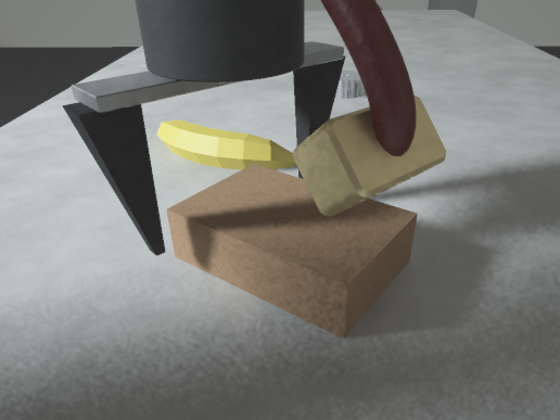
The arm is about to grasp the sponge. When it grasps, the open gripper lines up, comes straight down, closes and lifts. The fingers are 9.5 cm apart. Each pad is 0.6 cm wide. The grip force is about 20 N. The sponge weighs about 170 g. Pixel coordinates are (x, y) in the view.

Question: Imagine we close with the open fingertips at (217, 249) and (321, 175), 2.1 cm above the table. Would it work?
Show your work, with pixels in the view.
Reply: Way in: clear.
The fingers overlap it by 0.8 cm from their tips.
Width at the pads: 6.8 cm
Once gripped, the pads press on it about 5° from head-on.
Weight: about 170 g
Center of mass: (290, 236), 1.6 cm horizontally from the middle of where it's gripped
The pads can hold that.
Answer: Yes
